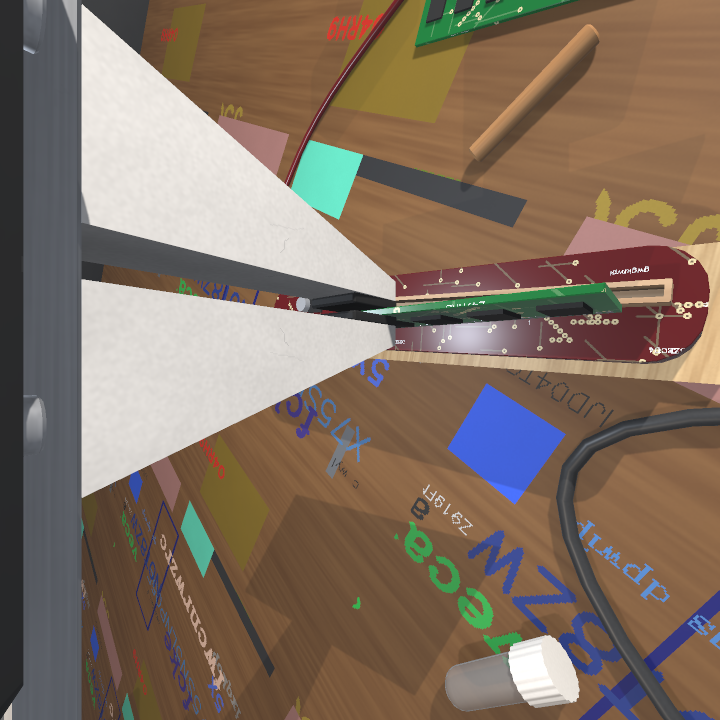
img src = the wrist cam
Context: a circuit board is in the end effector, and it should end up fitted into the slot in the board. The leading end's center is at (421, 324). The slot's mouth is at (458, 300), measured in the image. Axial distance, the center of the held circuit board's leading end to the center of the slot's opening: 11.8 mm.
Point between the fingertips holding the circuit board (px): (375, 316)

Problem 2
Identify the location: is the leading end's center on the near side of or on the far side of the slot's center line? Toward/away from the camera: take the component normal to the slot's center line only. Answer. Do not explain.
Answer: Far side

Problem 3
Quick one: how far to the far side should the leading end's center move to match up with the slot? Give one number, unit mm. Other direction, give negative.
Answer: -3.5
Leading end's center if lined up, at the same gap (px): (439, 295)

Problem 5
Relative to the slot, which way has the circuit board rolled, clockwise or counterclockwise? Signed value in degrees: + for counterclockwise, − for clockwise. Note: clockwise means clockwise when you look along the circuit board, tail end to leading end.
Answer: 4

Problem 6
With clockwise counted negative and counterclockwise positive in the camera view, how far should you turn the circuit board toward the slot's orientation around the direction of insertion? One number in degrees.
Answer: -4°

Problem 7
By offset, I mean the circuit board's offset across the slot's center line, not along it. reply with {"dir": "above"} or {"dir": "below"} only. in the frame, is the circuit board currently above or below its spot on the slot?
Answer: {"dir": "below"}

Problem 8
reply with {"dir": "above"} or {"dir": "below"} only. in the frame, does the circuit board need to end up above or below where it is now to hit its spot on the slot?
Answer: {"dir": "above"}
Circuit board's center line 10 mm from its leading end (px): (403, 321)

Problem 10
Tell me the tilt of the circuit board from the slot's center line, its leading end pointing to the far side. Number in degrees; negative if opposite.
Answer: 3

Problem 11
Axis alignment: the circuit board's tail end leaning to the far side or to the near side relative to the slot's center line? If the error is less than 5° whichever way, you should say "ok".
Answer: ok
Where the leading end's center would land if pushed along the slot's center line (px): (440, 327)
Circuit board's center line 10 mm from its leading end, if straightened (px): (402, 320)

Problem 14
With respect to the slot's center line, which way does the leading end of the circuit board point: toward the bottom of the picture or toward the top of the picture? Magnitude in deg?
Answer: 0°

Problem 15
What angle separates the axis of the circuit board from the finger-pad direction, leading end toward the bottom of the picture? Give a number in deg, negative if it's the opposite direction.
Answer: 0
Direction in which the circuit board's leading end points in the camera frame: [0.64, 0.00, 0.76]
